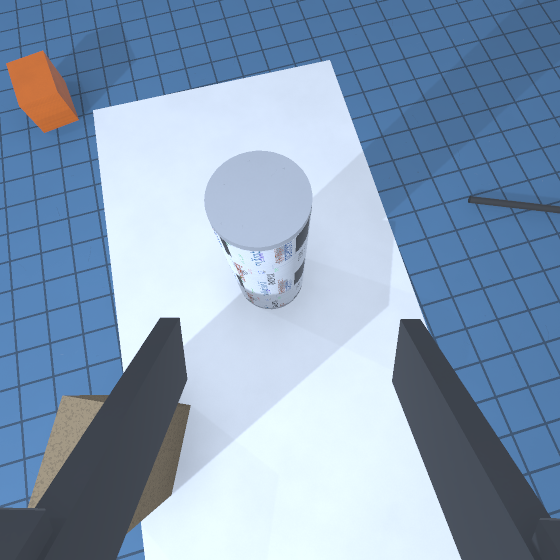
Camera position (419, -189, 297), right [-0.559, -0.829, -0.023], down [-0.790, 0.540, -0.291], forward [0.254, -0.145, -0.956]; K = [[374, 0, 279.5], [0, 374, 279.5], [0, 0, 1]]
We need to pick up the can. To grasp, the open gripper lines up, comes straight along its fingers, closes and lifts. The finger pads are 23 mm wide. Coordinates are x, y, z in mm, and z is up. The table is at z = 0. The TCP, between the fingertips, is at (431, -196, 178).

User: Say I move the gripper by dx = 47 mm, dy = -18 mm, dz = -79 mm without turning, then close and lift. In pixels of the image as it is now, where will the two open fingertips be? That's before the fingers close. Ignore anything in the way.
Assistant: (208, 275) and (327, 276)

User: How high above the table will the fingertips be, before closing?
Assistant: 99 mm

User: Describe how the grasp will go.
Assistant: It slips out as the fingers close.

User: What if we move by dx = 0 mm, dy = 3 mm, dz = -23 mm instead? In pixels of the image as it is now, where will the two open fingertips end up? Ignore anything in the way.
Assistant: (193, 359) and (370, 361)

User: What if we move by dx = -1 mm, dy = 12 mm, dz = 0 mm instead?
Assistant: (151, 371) and (364, 373)

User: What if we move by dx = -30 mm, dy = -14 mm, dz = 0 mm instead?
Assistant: (273, 402) and (494, 405)

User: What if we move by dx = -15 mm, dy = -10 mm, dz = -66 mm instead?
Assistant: (255, 378) and (394, 379)
